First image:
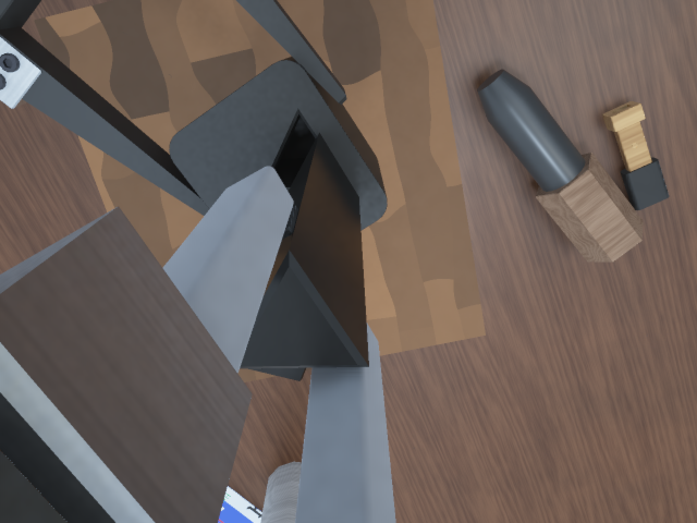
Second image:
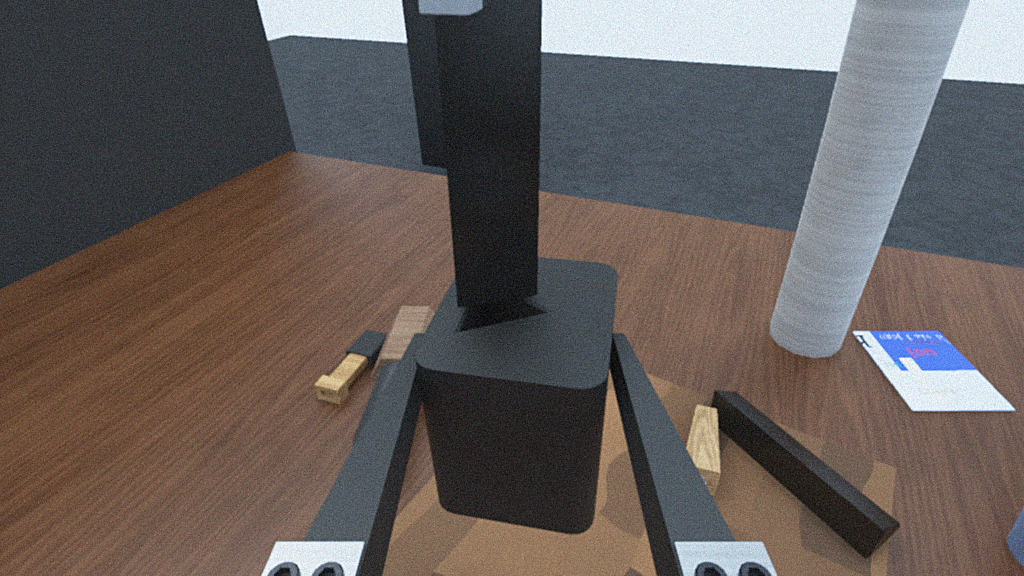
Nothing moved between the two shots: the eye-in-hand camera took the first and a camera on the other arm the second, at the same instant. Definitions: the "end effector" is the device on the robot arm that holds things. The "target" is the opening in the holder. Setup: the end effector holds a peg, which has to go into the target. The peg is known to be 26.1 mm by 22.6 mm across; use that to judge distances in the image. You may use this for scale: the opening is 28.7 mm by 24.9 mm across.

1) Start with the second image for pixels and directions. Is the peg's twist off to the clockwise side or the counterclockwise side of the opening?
clockwise

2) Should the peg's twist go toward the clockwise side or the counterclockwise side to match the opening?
counterclockwise

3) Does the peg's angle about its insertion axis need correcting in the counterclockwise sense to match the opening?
Yes.

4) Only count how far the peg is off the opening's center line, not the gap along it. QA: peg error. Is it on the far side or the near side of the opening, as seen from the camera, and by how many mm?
Far side, 7.4 mm

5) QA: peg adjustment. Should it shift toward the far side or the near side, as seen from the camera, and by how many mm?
Near side, 7.4 mm

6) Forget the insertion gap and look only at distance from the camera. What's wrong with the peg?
Too far from the camera.

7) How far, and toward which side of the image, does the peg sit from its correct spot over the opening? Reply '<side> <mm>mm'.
left 1.0mm

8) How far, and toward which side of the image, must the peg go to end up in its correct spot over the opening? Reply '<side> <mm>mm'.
right 1.0mm

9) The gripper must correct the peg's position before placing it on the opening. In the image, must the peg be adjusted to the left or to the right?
To the right
